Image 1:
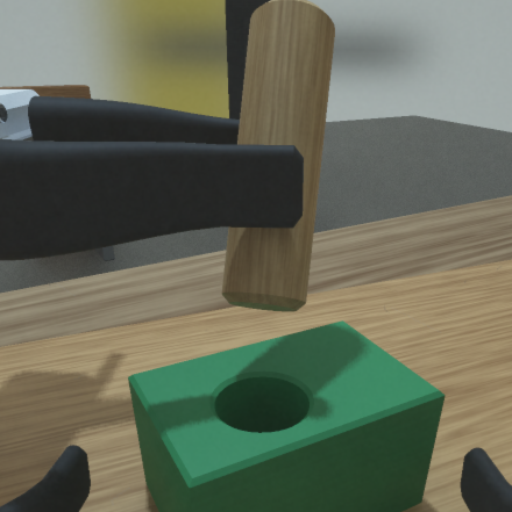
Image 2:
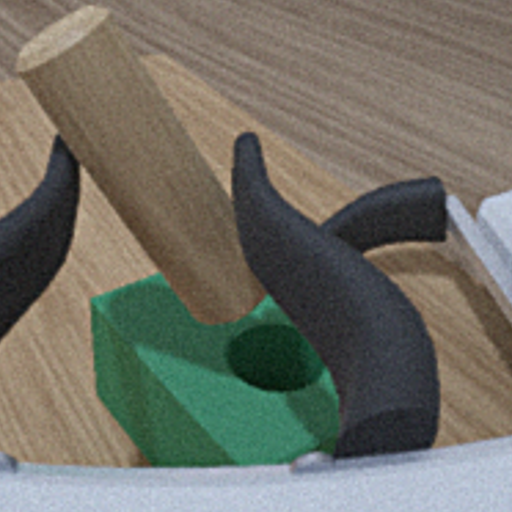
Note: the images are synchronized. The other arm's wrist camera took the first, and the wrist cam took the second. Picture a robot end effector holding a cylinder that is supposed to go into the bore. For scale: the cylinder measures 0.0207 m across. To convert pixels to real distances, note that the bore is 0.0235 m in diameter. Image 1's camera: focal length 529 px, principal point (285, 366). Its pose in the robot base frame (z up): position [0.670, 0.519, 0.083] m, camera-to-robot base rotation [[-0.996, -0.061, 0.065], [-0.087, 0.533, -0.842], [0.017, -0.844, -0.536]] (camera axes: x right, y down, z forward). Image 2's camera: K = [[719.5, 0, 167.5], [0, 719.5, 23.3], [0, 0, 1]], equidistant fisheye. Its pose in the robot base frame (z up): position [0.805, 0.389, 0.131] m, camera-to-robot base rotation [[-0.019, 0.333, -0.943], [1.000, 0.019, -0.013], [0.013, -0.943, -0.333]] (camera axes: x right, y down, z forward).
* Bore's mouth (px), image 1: (262, 399)
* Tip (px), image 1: (263, 307)
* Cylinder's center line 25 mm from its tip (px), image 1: (274, 204)
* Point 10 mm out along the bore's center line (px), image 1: (261, 365)
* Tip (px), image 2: (236, 294)
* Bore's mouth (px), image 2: (277, 353)
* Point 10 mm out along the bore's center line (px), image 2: (281, 323)
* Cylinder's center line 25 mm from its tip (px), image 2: (178, 212)
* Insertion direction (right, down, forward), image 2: [-0.01, 0.94, 0.33]
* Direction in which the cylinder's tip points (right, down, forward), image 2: [0.51, 0.83, 0.23]
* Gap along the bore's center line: 19.9 mm
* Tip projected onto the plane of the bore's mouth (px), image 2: (231, 357)
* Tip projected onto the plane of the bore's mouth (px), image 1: (263, 374)
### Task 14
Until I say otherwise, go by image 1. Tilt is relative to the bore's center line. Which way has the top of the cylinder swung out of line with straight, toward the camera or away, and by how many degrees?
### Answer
Away from the camera, 31°
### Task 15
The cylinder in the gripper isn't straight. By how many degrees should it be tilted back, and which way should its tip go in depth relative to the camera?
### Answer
31°, tip away from the camera
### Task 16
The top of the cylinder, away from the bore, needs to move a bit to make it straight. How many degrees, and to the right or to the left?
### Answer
6° to the left
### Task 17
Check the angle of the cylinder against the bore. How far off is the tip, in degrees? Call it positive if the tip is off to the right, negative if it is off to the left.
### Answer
-6°
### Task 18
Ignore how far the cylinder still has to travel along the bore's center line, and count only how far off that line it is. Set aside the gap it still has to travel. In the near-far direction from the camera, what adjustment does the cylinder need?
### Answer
Move it nearer the camera.
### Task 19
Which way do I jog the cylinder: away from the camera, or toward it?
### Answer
toward
